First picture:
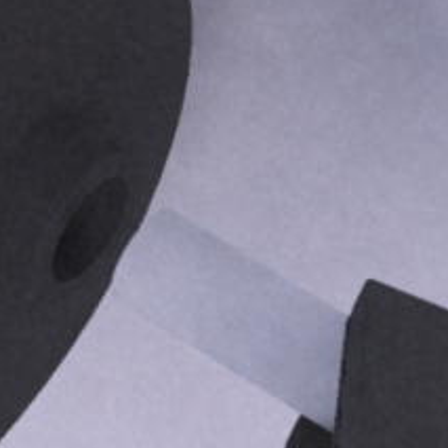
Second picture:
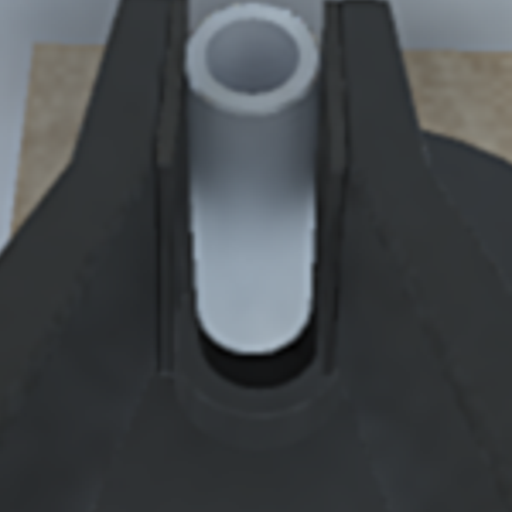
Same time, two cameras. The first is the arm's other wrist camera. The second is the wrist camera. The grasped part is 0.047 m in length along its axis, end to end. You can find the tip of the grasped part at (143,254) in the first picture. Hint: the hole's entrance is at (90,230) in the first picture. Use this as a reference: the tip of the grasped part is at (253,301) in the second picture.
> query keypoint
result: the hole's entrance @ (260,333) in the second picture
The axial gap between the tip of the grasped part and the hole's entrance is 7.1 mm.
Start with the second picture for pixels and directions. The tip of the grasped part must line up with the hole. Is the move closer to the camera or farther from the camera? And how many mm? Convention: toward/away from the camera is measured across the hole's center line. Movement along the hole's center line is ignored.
0.3 mm closer
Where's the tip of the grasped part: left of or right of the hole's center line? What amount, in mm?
0.7 mm left
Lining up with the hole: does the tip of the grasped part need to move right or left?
Right
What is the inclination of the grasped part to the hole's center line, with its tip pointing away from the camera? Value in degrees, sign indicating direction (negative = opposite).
0
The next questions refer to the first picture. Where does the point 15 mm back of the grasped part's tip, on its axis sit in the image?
(250,318)
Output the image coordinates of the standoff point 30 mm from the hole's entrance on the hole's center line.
(303,358)
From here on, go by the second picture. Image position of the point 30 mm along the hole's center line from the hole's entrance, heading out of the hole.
(260,197)
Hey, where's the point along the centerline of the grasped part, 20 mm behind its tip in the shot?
(253,210)
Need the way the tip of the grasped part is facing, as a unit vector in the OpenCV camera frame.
[-0.06, 0.59, 0.80]
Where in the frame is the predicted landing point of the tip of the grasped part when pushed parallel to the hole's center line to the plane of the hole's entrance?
(254,330)
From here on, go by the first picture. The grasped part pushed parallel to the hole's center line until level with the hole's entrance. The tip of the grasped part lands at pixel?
(93,224)
